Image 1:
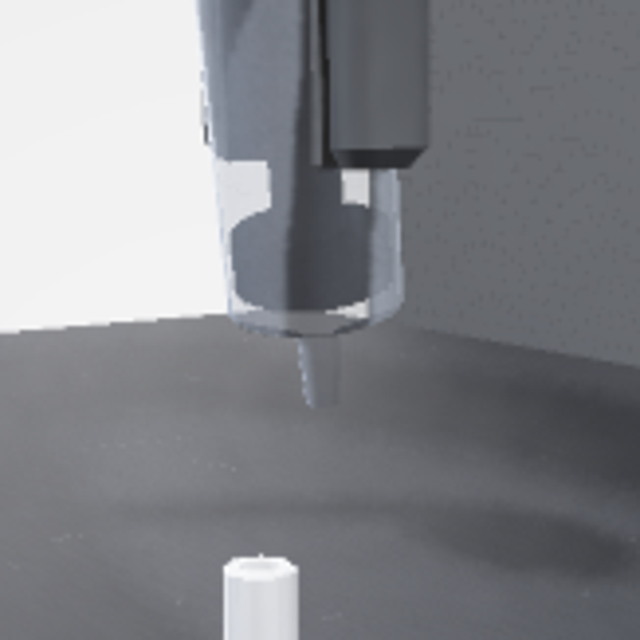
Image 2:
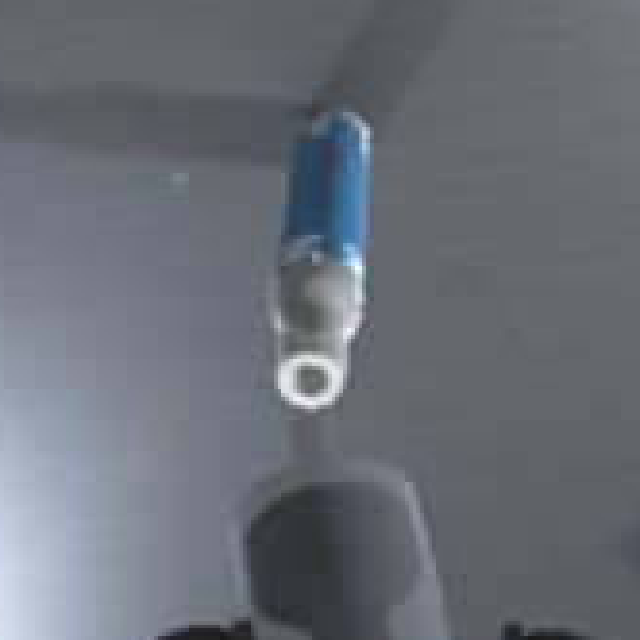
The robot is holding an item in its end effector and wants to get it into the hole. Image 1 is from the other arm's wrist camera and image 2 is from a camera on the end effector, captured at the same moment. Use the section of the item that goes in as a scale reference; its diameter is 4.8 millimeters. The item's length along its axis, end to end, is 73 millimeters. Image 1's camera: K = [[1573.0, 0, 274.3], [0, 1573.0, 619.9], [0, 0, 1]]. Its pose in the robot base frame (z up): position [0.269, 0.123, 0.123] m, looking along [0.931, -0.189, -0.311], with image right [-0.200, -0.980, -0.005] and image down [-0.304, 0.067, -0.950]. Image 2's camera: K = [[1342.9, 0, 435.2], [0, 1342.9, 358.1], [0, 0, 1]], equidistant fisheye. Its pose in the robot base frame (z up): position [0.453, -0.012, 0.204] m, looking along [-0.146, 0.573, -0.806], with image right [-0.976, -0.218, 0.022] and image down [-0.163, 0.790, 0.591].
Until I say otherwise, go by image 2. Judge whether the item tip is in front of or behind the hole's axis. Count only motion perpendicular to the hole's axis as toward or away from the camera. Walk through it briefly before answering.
Image 2: leading end at (303, 428), hole at (309, 381)
Image 1: leading end at (323, 401), hole at (259, 565)
Let g be the gap along the axis, d the offset away from image 2's camera, and s the offset to the right in image 2
s ≈ -0.2 mm
In image 2 it looks 5.2 mm out along the axis: 0.61 g + 0.79 d = 5.2
In image 1 it looks 18.8 mm out along the axis: 0.96 g - 0.08 d - 0.27 s = 18.8
Solving: g = 18.9 mm, d = -8.0 mm
=> in front
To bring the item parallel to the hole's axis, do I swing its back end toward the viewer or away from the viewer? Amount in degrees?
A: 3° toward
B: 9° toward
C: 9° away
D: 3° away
B
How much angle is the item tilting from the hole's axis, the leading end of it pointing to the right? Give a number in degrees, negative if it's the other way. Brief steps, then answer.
Leading end at (303, 428)
20 mm back along its center line: (336, 577)
If it were straight, that would be at (292, 557)
The difference has a component of 46.2 px to the right
At about 10.09 px/mm, that's 46.2 / 10.09 = 4.6 mm
Its back end leans asin(4.6 / 20) = 13° that way, so its leading end points to the left
=> -13
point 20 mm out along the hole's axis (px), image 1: (258, 395)
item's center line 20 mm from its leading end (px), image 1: (309, 233)
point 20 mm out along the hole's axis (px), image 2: (300, 488)
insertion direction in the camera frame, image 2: [-0.02, -0.59, 0.81]
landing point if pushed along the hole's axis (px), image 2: (312, 329)
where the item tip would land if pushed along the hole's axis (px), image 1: (322, 559)
